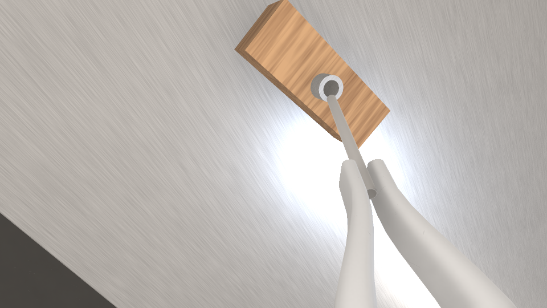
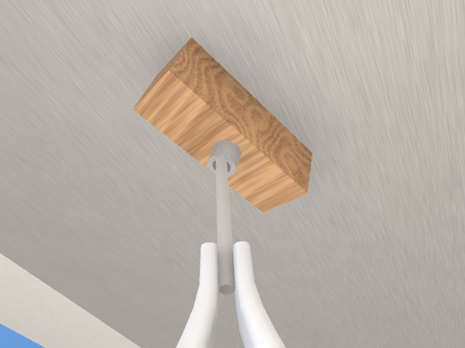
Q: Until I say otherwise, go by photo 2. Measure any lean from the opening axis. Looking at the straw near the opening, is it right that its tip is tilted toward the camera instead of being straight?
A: No
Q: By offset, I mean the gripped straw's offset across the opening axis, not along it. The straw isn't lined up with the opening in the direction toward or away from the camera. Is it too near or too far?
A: Too near
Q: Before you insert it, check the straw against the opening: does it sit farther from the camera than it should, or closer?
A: Closer
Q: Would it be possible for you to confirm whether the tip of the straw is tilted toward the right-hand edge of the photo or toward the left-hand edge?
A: It is tilted toward the left-hand edge.
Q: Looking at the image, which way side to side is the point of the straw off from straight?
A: Left
